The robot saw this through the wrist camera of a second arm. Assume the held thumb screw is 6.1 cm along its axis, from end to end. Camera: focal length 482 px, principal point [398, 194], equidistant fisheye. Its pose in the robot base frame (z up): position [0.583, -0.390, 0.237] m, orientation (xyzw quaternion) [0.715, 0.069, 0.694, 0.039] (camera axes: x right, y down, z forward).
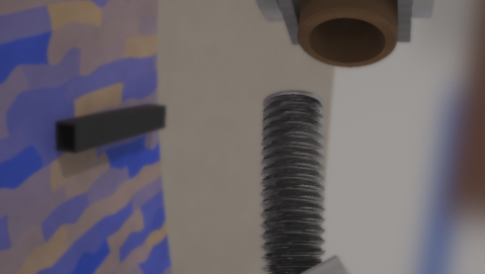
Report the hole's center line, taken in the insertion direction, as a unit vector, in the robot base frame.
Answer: [0.27, 0.95, -0.16]
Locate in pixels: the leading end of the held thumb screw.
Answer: [293, 101]
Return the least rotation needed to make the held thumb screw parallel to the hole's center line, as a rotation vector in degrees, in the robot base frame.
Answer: [3, -2, -6]
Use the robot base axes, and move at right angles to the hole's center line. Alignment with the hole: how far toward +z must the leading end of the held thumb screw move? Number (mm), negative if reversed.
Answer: 9.2
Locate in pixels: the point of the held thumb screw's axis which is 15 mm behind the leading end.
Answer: [292, 193]
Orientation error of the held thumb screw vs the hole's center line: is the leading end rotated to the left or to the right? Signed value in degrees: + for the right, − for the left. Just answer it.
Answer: -4
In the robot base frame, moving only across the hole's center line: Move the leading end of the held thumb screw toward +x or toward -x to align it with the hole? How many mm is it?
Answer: -x, 10.2 mm
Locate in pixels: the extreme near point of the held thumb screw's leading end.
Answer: [293, 88]
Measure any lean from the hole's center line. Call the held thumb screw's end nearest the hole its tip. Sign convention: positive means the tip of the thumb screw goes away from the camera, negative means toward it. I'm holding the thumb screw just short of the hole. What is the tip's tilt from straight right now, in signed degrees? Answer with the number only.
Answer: -6
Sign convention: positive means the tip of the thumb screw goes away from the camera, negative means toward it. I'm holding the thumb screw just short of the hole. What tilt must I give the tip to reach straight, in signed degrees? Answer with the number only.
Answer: 6
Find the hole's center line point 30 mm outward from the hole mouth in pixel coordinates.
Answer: [336, 255]
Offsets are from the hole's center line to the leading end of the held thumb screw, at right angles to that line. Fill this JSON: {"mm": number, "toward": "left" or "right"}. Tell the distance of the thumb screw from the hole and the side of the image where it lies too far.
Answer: {"mm": 7.2, "toward": "left"}
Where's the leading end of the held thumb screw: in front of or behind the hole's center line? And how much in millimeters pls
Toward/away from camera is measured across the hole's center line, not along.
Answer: Behind, 12.5 mm
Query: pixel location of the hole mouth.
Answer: [347, 41]
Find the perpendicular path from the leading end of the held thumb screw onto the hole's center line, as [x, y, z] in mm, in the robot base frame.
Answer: [-10.2, 4.4, 9.2]
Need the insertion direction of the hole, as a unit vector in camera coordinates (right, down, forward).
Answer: [0.00, -0.95, 0.31]
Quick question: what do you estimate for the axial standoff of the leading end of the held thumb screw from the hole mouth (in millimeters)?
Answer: 3.3 mm
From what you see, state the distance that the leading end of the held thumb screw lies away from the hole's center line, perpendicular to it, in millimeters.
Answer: 14.4 mm
